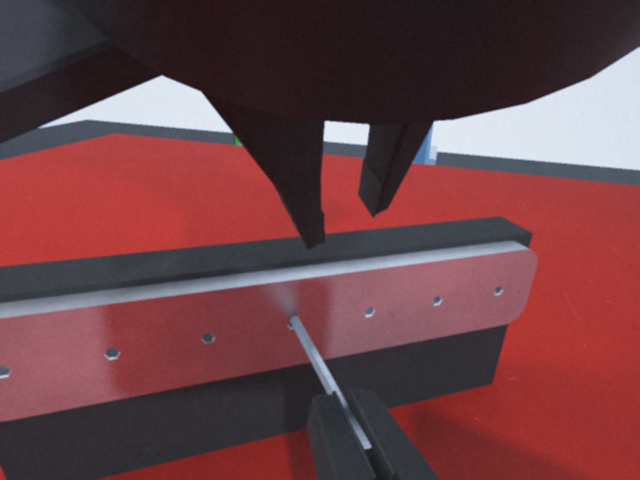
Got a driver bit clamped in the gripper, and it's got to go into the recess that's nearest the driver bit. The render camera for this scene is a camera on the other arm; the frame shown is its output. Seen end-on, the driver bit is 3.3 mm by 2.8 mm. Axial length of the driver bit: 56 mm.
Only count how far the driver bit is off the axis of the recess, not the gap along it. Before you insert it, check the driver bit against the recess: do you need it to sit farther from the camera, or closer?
Farther

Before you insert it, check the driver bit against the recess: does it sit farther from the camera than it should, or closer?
Closer

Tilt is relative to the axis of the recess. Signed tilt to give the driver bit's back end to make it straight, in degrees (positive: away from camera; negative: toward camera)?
+7°
